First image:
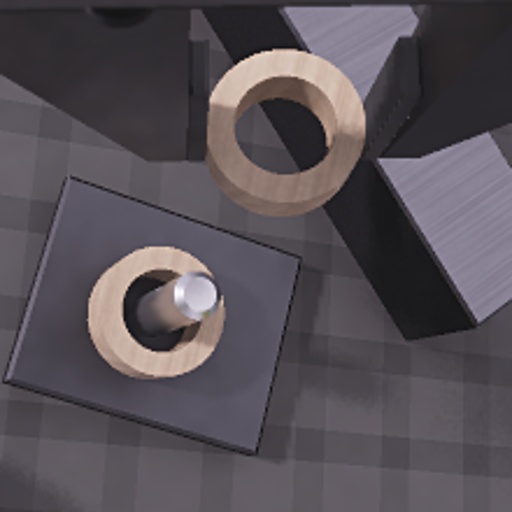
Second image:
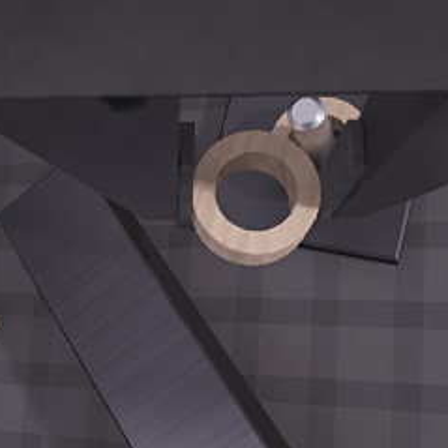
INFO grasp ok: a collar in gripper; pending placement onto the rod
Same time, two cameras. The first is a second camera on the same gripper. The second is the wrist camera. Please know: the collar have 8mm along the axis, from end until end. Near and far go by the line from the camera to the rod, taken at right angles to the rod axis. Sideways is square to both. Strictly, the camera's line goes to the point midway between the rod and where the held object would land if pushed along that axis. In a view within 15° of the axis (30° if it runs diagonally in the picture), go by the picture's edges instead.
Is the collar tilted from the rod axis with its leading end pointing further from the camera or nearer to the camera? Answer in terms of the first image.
further
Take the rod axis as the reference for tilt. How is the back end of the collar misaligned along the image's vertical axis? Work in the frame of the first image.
Tilted up
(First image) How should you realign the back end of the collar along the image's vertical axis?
Tilt it down
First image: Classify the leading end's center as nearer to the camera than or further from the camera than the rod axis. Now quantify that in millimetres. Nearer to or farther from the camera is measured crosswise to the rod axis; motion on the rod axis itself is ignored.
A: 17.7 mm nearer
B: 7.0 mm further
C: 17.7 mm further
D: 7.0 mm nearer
C
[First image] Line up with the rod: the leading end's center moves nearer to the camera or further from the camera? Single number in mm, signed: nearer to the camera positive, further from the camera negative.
17.7
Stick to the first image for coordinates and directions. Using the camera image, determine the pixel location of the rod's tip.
(200, 293)
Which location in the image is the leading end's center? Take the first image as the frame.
(278, 144)
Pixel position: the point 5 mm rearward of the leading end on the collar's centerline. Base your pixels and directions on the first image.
(282, 132)
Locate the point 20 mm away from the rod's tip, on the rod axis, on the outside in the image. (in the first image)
(255, 269)
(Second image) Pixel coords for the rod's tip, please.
(304, 110)
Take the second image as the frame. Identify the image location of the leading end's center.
(250, 206)
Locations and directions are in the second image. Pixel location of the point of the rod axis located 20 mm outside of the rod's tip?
(285, 60)
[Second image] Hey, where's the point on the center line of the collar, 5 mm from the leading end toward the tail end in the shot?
(253, 197)
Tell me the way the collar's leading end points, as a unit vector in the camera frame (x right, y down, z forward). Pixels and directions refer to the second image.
[0.03, 0.19, 0.98]
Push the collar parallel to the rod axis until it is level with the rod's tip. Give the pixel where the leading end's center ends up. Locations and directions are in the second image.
(261, 220)
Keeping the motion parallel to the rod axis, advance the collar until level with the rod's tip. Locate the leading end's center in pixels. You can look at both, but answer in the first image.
(254, 162)
